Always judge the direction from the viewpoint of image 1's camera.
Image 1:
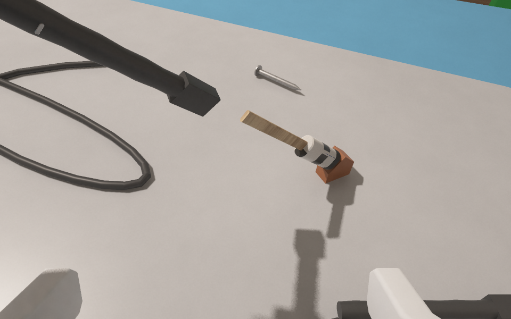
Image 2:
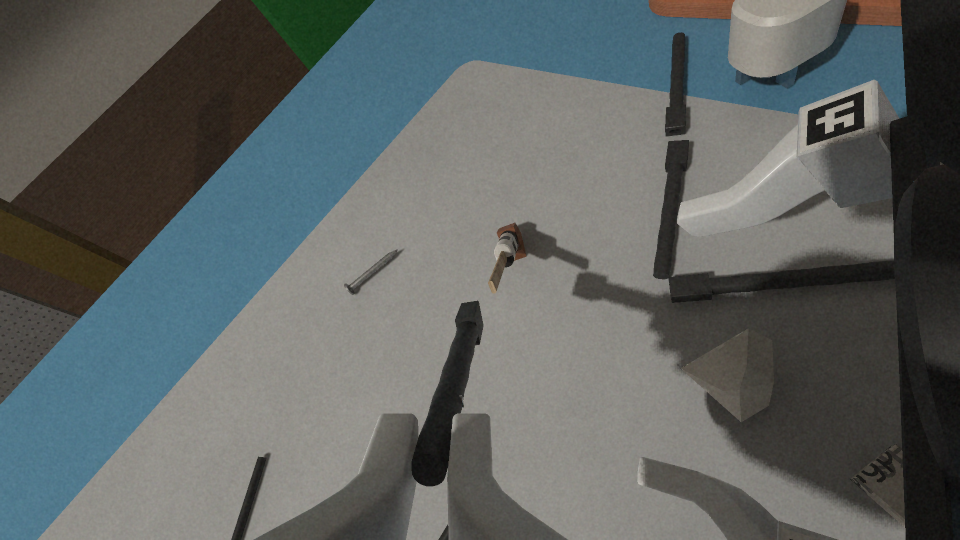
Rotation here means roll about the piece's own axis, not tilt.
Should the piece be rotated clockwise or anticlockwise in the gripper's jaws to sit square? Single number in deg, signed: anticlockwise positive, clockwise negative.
-10.7
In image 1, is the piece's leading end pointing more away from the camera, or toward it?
away
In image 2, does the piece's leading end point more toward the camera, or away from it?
away
